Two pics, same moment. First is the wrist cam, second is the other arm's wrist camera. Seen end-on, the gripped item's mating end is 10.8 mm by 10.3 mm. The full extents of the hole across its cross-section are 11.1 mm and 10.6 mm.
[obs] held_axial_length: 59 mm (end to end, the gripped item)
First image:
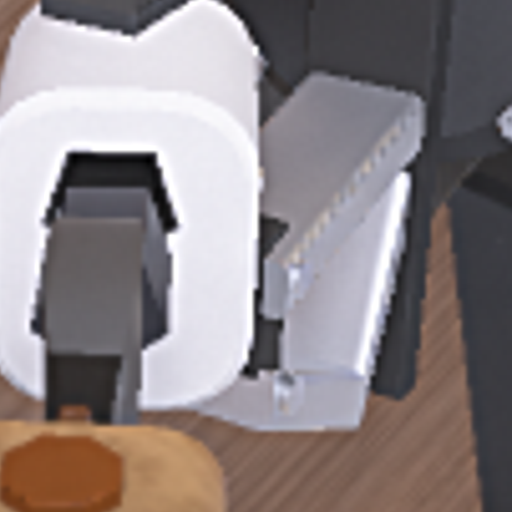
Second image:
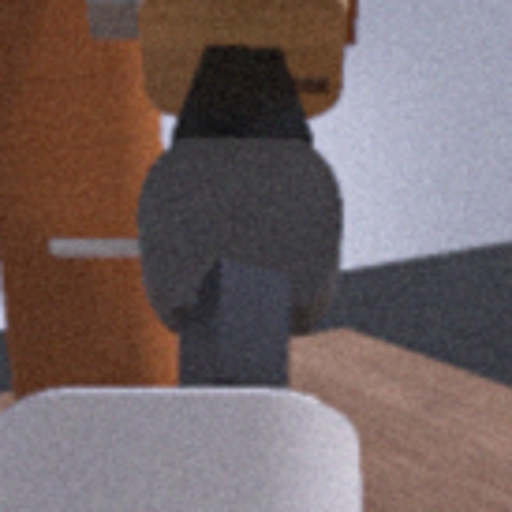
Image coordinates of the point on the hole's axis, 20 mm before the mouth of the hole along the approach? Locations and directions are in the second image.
(240, 285)

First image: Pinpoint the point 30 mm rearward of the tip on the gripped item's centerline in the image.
(85, 430)

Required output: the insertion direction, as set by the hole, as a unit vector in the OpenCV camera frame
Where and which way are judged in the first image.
[0.04, -0.48, 0.88]

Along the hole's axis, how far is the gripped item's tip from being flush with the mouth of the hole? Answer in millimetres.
5 mm

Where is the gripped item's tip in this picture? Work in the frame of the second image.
(238, 411)

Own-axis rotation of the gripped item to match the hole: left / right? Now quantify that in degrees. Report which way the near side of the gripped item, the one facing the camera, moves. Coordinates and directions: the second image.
0 degrees

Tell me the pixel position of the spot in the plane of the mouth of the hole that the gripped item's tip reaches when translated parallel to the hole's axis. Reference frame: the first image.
(111, 206)

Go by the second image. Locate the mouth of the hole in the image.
(238, 462)

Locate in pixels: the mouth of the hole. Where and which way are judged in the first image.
(111, 205)

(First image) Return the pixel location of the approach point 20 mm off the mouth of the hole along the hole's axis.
(97, 321)

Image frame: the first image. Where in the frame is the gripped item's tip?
(108, 234)

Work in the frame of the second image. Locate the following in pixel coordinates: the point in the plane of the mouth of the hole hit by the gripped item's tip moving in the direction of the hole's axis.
(237, 462)

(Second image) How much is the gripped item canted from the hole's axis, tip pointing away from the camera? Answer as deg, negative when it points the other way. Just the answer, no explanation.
0

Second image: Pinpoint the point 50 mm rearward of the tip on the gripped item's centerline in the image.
(243, 33)
